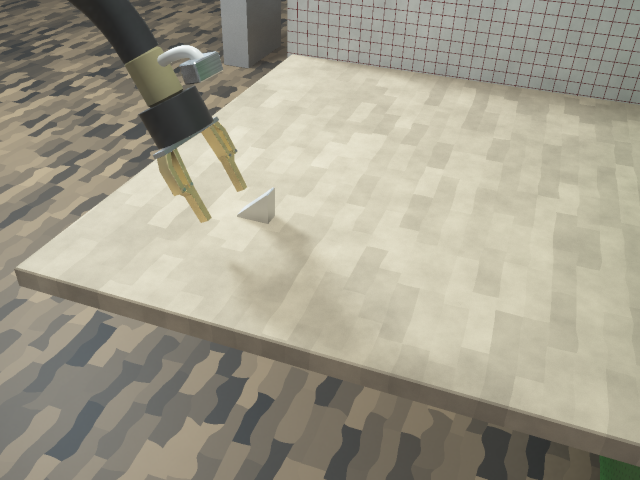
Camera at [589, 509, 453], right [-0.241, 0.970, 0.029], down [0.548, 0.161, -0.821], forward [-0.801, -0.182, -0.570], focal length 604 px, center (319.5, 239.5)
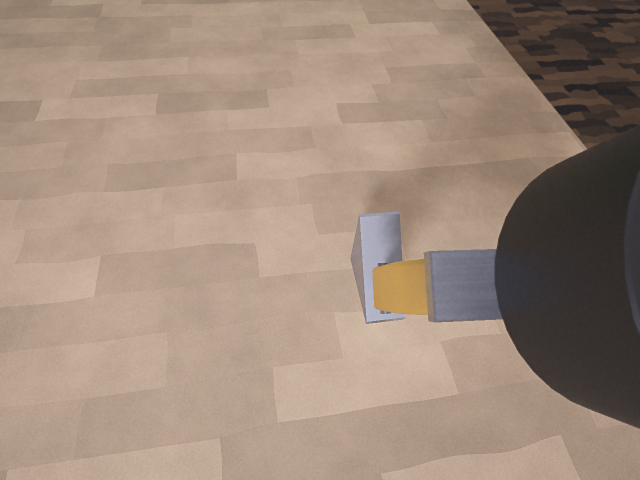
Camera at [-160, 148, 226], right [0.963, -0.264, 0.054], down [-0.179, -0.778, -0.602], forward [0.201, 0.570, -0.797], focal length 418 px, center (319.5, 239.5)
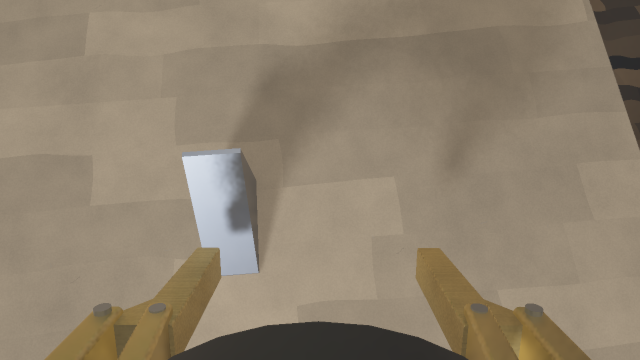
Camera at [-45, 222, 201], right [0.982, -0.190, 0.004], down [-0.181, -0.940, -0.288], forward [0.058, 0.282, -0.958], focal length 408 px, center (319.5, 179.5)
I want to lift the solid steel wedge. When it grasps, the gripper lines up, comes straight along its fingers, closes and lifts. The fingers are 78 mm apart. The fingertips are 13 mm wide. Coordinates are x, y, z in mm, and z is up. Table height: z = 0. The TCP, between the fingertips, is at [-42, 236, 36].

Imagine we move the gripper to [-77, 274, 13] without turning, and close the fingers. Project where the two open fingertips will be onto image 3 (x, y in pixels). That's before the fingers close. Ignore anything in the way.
[147, 202] and [311, 202]

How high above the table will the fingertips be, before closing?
13 mm

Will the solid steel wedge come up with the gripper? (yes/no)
yes

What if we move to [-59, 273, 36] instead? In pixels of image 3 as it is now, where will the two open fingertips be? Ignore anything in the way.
[169, 185] and [354, 185]

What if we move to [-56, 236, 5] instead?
[204, 275] and [371, 275]
